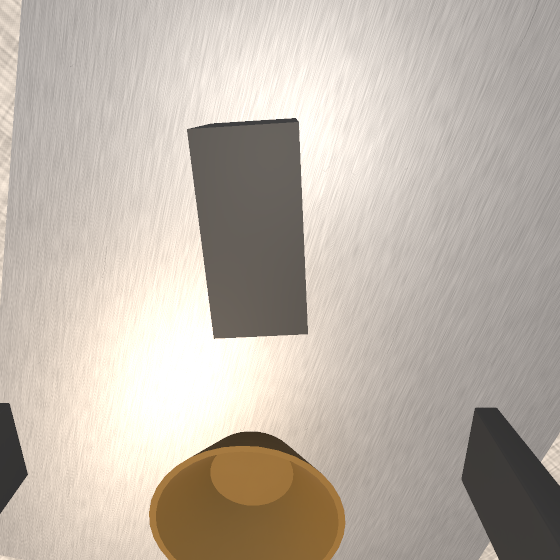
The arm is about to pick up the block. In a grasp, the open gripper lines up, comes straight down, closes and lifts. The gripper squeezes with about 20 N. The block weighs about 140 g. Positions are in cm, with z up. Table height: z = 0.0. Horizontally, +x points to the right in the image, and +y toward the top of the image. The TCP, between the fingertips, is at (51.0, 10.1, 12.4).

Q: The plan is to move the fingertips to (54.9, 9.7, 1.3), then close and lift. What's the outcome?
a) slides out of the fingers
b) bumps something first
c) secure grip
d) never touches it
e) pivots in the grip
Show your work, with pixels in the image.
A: Open fingertips: (235, 284) and (462, 285)
Their height above the table: 1.3 cm
Way in: a finger hits the block at (223, 296).
Answer: b

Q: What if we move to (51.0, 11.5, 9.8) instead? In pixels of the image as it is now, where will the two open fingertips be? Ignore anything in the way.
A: (59, 336) and (440, 339)

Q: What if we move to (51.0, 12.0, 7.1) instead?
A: (95, 283) and (416, 285)

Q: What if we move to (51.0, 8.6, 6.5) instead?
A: (115, 363) and (401, 365)

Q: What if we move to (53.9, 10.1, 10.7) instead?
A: (160, 397) and (552, 401)

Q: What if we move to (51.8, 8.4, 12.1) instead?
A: (70, 488) and (485, 493)

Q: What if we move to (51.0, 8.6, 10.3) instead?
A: (69, 433) and (432, 437)
